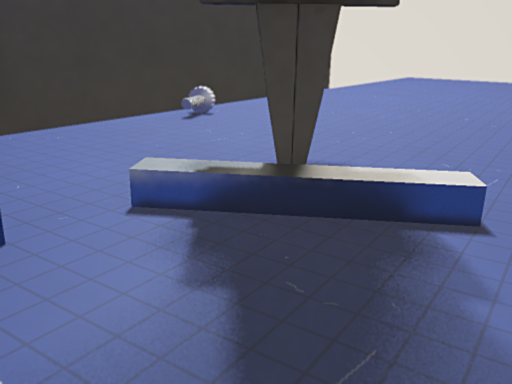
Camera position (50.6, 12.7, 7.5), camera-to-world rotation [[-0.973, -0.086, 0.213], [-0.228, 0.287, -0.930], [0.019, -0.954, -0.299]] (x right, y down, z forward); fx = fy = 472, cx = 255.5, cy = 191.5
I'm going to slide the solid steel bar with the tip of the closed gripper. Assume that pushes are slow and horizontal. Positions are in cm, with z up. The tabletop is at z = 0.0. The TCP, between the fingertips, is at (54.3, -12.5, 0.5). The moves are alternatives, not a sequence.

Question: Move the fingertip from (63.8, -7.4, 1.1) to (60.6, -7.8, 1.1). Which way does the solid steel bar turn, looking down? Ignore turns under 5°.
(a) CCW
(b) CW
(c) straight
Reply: c

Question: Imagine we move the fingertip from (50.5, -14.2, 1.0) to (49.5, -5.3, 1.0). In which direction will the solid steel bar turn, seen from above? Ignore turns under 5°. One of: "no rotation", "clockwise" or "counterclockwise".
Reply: clockwise

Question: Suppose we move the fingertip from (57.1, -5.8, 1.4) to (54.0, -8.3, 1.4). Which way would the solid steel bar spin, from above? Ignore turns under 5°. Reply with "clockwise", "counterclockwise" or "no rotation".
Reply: clockwise

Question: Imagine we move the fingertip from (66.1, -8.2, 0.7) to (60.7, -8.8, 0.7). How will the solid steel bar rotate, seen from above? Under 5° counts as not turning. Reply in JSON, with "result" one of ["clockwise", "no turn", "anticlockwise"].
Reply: {"result": "no turn"}

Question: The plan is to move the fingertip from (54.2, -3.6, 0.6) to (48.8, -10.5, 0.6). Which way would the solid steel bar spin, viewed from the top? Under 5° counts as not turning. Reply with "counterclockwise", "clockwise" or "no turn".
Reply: counterclockwise

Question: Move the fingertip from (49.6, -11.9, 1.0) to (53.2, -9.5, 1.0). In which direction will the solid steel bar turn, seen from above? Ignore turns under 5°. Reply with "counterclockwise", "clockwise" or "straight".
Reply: straight

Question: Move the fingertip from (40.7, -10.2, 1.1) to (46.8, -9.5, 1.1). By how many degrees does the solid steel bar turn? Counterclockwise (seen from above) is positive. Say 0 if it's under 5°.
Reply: 0
